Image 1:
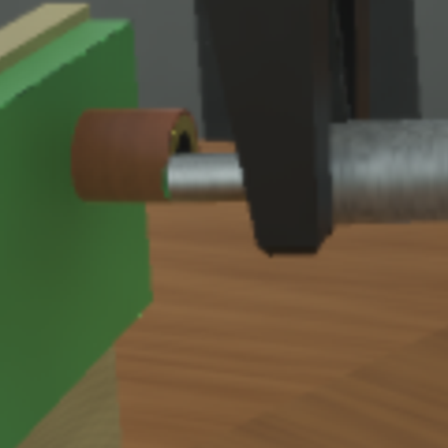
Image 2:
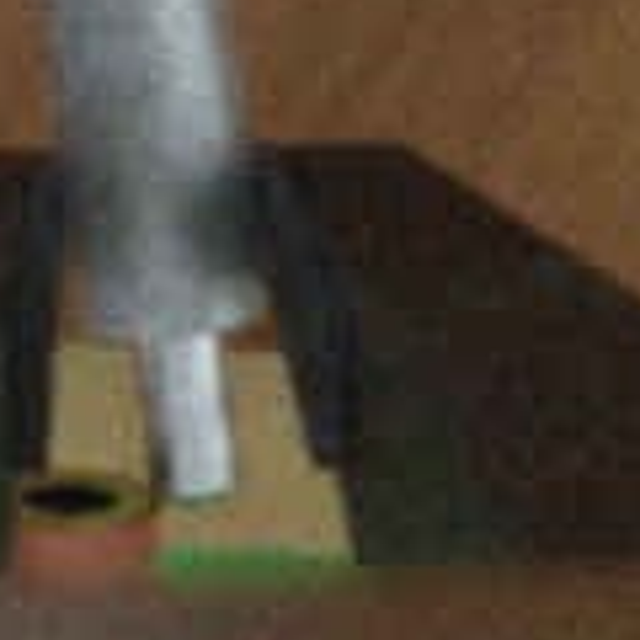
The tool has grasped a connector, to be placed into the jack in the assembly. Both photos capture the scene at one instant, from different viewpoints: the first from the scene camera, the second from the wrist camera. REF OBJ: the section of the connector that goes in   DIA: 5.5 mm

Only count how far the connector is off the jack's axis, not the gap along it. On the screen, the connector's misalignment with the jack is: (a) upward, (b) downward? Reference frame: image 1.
(b) downward
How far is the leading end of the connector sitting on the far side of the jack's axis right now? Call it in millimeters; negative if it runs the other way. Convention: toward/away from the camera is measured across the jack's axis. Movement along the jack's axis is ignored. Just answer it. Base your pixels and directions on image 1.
-7.1
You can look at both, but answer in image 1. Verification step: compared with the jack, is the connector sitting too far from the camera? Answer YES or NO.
NO
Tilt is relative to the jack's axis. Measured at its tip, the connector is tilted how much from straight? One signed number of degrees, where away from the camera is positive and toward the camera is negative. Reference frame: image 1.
-10°
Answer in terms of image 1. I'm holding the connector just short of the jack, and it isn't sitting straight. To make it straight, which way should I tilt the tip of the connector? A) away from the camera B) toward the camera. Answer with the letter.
A
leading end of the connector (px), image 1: [165, 179]
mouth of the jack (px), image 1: [183, 156]
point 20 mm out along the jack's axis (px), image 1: [347, 157]
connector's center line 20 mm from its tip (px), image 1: [339, 173]
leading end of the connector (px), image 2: [197, 493]
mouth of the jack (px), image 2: [70, 498]
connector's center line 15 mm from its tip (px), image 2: [164, 247]
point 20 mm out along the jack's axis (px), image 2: [83, 166]
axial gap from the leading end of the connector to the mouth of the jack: 0.5 mm
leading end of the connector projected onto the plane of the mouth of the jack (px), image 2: [196, 501]
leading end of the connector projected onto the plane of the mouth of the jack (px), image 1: [161, 179]
